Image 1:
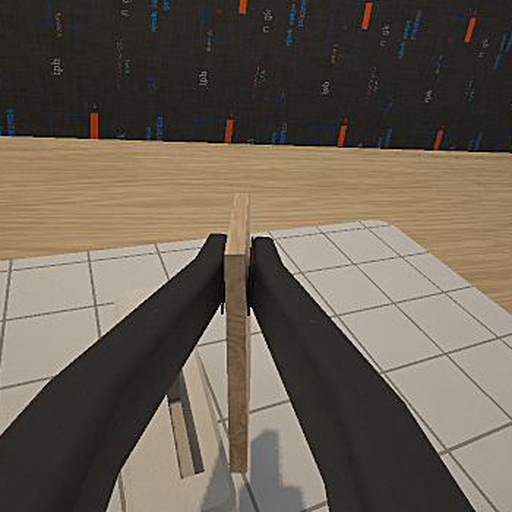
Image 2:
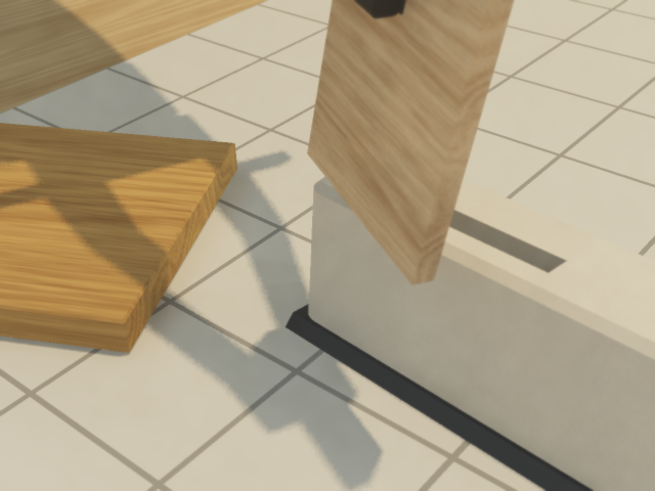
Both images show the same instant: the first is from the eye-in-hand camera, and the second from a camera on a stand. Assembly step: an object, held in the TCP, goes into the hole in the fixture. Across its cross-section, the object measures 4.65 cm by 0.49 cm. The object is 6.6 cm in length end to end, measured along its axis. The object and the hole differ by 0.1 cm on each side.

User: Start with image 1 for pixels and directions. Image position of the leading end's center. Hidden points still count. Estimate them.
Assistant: (242, 407)
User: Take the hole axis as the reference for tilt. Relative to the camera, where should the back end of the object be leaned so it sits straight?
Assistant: Toward the camera
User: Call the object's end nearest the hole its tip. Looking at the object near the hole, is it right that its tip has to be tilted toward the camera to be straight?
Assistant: No
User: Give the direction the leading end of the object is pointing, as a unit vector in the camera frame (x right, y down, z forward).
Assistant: [0.00, 0.97, 0.24]
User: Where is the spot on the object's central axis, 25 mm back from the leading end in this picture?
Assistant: (241, 340)
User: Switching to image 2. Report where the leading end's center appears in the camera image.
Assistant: (365, 213)
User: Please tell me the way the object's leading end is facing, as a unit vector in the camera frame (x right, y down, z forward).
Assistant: [-0.15, 0.79, 0.60]
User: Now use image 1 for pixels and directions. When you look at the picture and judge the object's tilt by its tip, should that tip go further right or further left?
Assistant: The tip should go further left.
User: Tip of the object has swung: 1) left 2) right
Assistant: 2
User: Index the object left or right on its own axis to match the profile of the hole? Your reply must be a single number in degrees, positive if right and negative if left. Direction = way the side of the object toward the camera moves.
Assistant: 19
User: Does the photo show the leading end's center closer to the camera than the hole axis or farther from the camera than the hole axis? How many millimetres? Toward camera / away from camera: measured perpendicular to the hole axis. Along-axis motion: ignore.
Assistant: 6.3 mm closer
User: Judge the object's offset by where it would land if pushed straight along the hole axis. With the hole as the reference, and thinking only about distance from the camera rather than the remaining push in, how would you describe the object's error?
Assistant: Closer to the camera than the target
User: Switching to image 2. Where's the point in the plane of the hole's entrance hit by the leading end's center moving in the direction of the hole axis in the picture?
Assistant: (364, 232)
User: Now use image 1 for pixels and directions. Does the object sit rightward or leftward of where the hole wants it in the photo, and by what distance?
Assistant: Rightward, 20.7 mm
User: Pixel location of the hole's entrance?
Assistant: (179, 403)
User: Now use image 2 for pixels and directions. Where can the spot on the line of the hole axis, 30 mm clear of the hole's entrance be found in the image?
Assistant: (477, 89)
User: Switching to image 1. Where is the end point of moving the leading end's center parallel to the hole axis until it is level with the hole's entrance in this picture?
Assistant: (241, 416)
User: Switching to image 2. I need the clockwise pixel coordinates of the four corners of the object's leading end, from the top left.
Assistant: (306, 154), (326, 151), (433, 281), (411, 286)
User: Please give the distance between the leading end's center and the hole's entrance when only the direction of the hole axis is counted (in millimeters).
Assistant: 4.5
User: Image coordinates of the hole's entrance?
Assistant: (460, 221)
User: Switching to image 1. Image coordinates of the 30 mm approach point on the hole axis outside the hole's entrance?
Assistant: (176, 335)
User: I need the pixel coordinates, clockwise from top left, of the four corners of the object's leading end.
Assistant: (238, 358), (251, 358), (247, 473), (229, 473)
